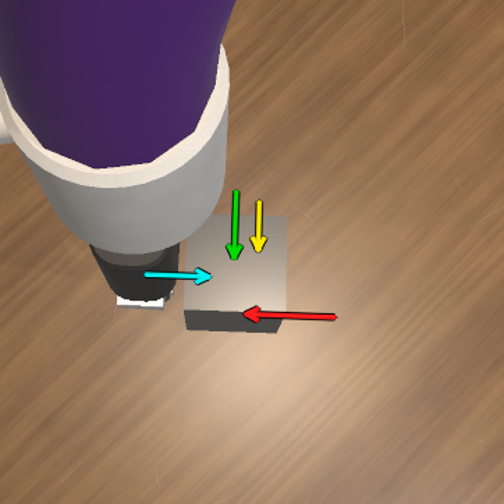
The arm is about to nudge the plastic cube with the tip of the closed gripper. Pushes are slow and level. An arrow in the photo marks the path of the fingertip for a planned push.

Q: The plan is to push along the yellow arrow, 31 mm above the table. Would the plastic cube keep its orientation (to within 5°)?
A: No
